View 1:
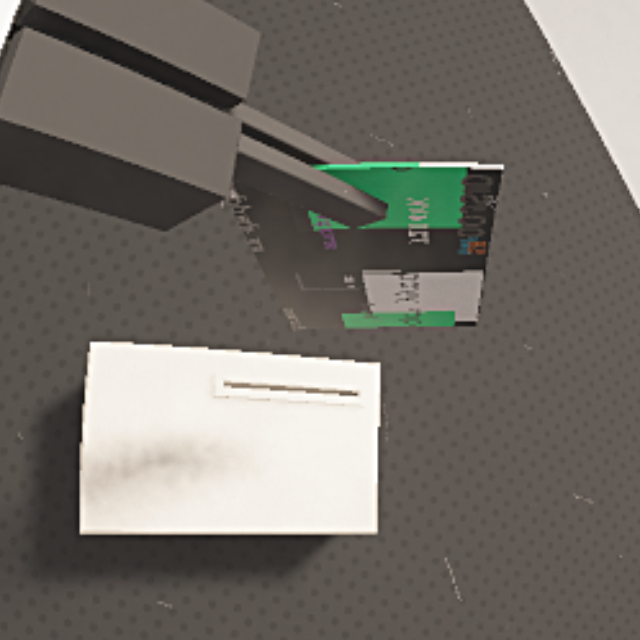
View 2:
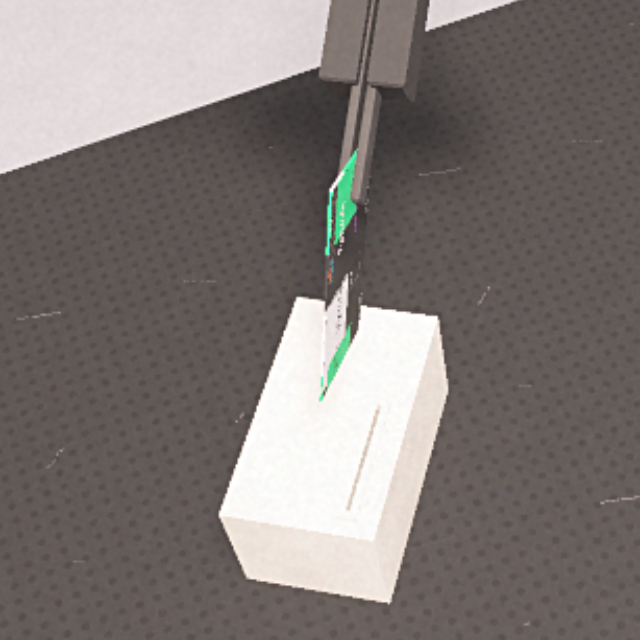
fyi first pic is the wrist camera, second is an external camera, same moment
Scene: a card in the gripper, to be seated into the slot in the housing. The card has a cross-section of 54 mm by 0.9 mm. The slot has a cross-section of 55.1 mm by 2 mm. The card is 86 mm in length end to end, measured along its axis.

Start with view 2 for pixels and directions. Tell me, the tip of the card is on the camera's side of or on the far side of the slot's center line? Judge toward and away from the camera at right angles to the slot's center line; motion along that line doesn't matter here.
camera's side
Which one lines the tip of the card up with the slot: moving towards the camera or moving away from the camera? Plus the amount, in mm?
10 mm away
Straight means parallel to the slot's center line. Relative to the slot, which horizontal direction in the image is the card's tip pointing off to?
Left
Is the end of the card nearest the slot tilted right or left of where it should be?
left
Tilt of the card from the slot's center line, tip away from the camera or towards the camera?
towards
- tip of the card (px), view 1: (384,325)
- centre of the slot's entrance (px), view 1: (292,388)
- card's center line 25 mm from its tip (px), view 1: (378,292)
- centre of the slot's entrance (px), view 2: (363,455)
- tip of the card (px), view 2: (340,364)
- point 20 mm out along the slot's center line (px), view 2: (357,431)
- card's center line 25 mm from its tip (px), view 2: (343,308)
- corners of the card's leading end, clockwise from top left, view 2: (356,330), (358,330), (322,400), (320,400)
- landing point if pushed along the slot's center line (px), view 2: (367,474)
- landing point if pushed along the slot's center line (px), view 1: (315,379)
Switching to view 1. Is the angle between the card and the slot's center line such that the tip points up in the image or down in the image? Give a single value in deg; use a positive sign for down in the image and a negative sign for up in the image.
4
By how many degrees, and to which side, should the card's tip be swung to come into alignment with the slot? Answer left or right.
24 degrees, left
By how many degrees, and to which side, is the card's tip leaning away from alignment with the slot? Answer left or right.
24 degrees, right
